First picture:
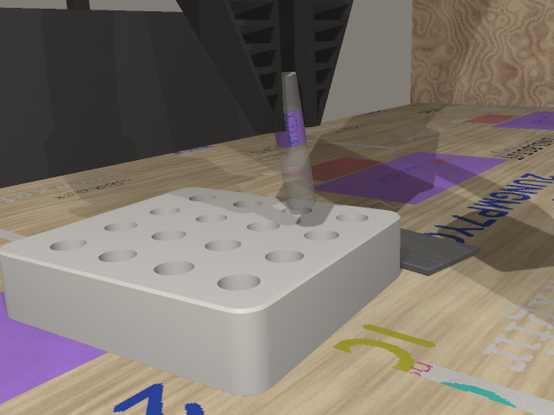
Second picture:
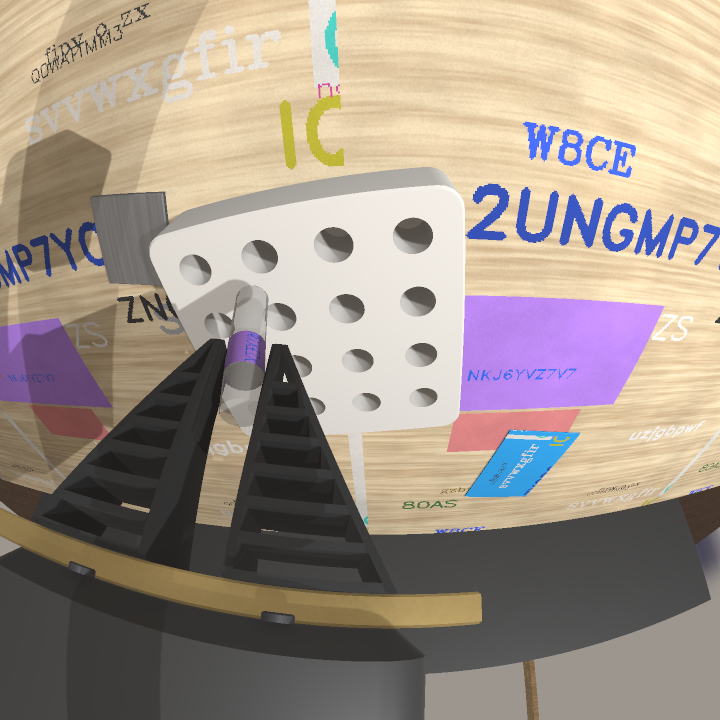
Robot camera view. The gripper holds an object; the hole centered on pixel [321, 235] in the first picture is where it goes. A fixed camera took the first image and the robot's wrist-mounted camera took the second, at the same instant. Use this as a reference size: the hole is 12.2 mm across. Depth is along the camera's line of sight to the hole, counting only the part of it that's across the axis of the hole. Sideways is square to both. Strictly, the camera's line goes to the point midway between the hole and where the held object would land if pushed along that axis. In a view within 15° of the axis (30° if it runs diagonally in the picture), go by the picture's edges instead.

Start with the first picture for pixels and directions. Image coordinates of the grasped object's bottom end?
(302, 204)
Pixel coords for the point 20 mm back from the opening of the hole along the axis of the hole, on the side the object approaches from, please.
(320, 178)
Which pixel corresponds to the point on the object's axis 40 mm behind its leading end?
(283, 93)
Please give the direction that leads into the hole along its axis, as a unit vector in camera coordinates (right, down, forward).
[0.03, 0.97, 0.26]
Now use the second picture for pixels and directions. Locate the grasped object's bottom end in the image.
(252, 297)
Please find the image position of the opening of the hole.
(259, 257)
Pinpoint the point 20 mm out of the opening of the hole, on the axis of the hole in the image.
(241, 290)
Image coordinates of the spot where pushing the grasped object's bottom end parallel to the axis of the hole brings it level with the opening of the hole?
(259, 282)
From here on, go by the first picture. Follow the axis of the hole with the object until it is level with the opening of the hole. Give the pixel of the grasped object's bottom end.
(302, 229)
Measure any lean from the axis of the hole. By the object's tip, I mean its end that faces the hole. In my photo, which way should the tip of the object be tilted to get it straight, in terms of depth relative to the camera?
Toward the camera
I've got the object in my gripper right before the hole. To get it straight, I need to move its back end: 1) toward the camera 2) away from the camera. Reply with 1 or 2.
2
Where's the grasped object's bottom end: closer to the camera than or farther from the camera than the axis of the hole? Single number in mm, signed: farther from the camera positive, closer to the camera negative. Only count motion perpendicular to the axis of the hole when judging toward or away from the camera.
7
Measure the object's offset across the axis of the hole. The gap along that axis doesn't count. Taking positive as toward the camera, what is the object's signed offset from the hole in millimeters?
-7 mm
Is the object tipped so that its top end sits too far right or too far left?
left
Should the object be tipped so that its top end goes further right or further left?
right
